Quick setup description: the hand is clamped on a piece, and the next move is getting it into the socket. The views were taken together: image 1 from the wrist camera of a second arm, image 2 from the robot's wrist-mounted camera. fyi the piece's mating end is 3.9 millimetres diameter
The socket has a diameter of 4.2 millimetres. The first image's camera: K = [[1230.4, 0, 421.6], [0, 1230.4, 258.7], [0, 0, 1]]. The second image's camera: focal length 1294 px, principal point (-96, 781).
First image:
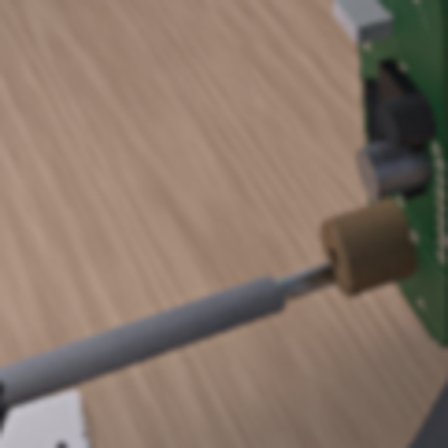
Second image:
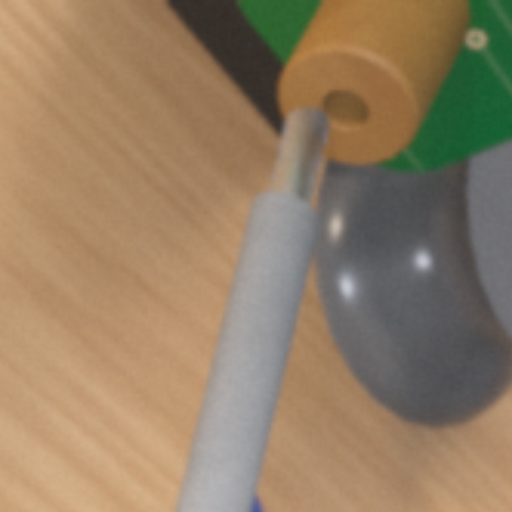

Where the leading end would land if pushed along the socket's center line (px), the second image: (310, 117)
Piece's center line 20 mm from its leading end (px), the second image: (261, 314)
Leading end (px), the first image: (330, 273)
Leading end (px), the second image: (307, 122)
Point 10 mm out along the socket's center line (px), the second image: (296, 200)
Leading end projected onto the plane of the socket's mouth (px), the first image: (334, 272)
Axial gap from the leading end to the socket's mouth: 1 mm
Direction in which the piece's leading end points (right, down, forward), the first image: [0.81, -0.29, 0.51]
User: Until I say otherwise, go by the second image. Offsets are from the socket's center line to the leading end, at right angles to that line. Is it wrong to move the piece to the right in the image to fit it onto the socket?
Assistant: No
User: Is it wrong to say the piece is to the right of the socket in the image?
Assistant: Yes
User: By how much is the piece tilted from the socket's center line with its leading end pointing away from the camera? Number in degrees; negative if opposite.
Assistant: 3
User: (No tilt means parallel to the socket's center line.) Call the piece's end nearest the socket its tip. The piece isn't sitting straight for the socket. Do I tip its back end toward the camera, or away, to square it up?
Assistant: Away
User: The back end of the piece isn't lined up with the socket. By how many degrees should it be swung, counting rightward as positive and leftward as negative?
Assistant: -13°
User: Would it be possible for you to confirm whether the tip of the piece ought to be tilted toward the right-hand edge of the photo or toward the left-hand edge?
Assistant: It ought to be tilted toward the right-hand edge.
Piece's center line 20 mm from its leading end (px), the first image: (215, 314)
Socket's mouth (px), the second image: (345, 110)
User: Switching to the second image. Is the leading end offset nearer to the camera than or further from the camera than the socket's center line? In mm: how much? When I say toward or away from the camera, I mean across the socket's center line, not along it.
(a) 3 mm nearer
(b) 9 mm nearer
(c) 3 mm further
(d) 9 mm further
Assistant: c
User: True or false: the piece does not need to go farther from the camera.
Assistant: True
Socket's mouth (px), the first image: (334, 259)
